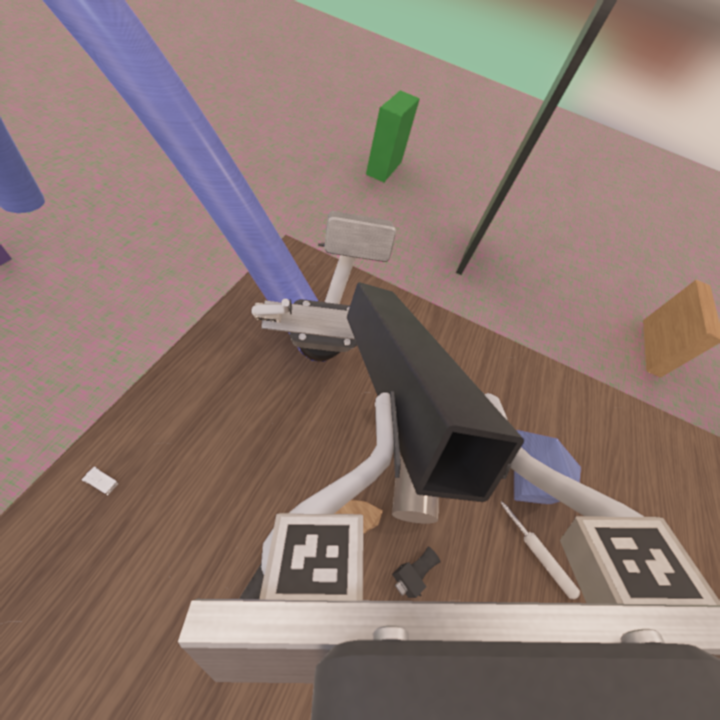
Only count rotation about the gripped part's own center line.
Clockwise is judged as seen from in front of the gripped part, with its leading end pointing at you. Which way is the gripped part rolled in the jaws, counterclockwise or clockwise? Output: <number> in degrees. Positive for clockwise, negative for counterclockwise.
-18
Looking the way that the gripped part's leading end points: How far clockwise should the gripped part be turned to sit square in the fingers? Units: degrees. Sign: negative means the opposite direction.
-18
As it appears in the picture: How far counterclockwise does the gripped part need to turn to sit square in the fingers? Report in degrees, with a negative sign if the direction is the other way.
18
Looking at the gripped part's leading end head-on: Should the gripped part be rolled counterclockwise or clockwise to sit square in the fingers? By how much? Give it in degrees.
18° clockwise
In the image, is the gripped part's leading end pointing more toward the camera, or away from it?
Away
